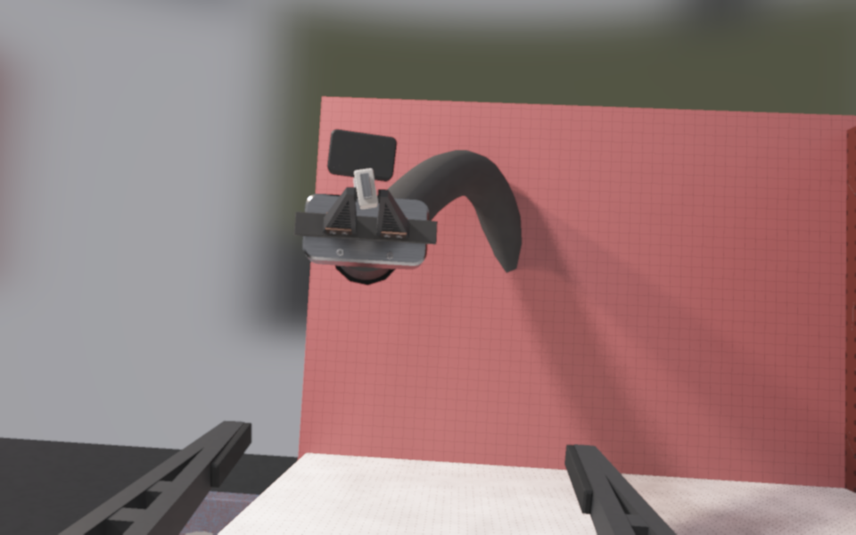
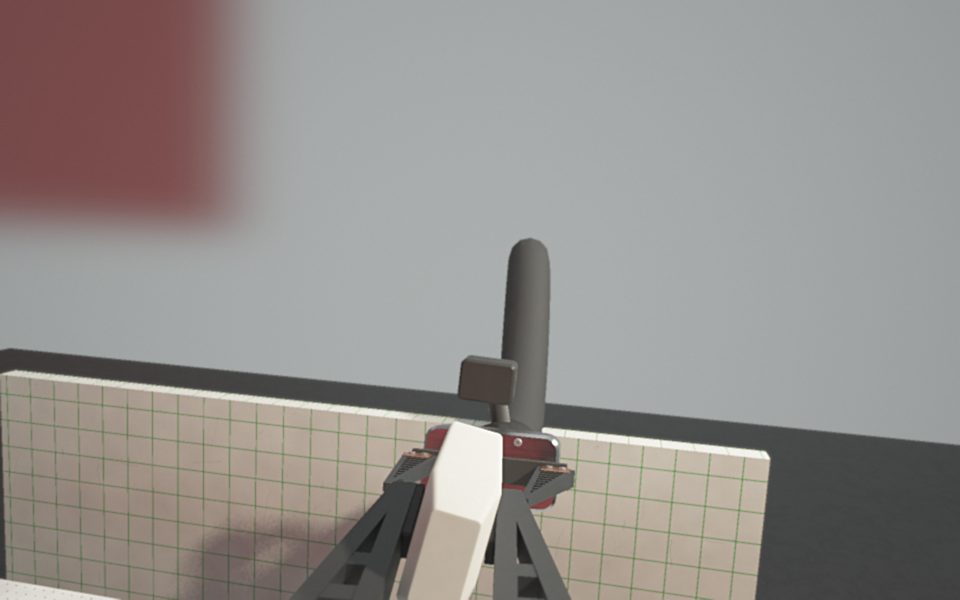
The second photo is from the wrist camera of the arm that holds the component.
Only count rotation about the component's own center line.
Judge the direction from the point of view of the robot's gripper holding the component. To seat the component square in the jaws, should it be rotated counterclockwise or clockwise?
Counterclockwise
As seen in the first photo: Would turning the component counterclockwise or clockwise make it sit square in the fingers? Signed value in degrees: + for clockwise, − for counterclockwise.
12
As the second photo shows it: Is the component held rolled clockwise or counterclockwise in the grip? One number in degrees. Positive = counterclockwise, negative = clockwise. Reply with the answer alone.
-12
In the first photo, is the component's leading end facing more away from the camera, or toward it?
Toward
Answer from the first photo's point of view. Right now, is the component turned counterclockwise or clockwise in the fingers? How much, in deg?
Counterclockwise, 12 degrees
